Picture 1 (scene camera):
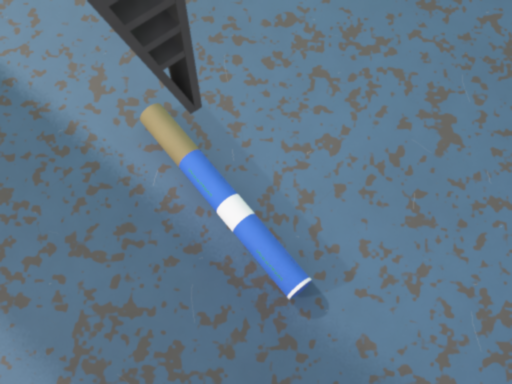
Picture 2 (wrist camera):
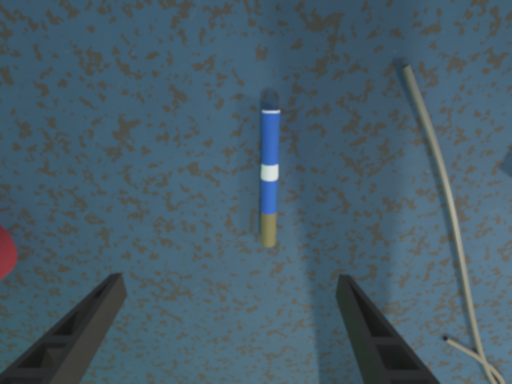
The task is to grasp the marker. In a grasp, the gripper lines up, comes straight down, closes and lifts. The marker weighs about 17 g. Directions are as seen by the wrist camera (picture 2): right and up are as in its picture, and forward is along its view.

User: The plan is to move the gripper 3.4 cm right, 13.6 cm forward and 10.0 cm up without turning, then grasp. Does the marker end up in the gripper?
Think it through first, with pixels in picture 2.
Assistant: Open fingertips: [235, 122] and [329, 122]
Their height above the table: 0.5 cm
Way in: clear.
The fingers overlap it by 1.1 cm from their tips.
Width at the pads: 1.7 cm
Once gripped, the pads press on it about 5° from head-on.
Weight: about 17 g
Center of mass: [269, 183], 5.9 cm horizontally from the middle of where it's gripped
The pads can hold that.
Answer: Yes

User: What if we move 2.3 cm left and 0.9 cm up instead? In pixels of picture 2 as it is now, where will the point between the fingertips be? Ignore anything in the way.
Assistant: [172, 262]

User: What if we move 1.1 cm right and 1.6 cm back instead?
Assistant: [259, 300]

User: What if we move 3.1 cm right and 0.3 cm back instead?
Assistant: [308, 287]

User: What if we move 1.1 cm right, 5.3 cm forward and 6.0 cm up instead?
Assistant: [257, 153]

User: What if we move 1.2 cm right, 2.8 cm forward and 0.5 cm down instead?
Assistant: [260, 275]

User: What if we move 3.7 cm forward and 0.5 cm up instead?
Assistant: [237, 252]

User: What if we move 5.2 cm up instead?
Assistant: [230, 156]
